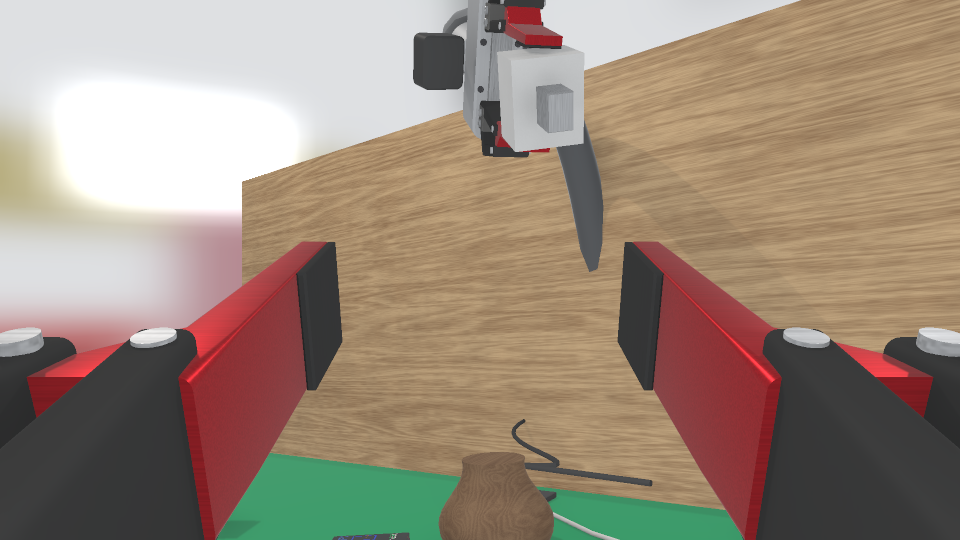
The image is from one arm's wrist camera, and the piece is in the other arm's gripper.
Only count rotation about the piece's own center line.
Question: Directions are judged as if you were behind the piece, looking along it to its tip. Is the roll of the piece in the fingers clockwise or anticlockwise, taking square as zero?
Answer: Clockwise
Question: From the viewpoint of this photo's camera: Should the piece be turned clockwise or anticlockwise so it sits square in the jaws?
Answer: Clockwise
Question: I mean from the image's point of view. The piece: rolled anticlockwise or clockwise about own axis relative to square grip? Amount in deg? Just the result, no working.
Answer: Anticlockwise, 8°
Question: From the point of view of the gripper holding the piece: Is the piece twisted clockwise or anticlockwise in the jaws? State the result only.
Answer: Clockwise
